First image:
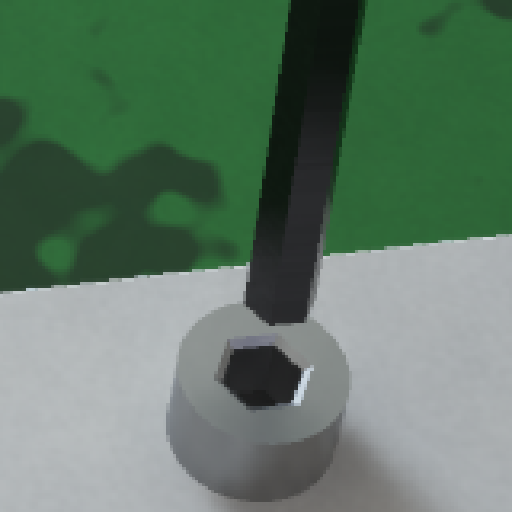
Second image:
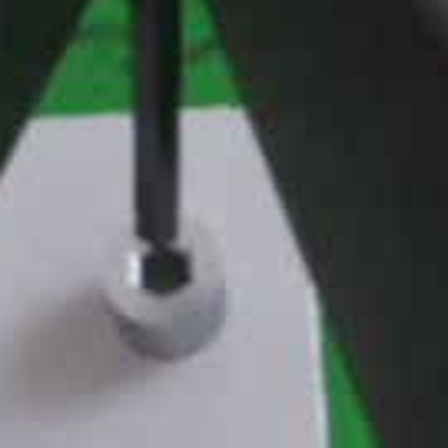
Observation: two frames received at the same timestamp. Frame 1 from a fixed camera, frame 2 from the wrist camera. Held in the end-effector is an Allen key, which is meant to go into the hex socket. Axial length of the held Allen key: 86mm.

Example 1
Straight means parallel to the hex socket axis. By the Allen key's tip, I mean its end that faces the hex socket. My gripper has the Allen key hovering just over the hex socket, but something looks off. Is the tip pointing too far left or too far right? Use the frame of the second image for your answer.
Too far left.
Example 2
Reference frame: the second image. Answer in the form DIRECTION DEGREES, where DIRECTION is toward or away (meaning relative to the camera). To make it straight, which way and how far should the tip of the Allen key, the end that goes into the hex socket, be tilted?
toward 2
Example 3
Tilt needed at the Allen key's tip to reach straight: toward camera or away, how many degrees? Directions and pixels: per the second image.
Toward, 2°
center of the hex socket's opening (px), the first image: x=263, y=371
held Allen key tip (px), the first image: x=279, y=303
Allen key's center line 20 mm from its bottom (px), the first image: x=318, y=64
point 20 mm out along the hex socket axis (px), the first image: x=308, y=170
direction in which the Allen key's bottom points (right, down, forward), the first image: [-0.02, 0.76, 0.65]
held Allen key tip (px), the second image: x=157, y=228
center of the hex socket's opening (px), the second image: x=162, y=267
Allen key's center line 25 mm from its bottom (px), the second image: x=156, y=51
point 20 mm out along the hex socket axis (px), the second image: x=135, y=136
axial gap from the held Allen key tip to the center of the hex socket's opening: 7 mm
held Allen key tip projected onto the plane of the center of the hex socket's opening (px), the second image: x=165, y=268
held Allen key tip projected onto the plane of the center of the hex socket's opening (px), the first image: x=265, y=367
